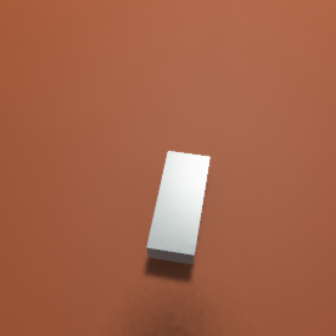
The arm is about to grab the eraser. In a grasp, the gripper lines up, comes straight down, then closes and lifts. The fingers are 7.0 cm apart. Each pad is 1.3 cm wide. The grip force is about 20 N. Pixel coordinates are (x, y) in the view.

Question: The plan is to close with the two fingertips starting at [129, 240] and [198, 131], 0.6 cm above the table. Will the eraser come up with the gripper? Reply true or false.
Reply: false
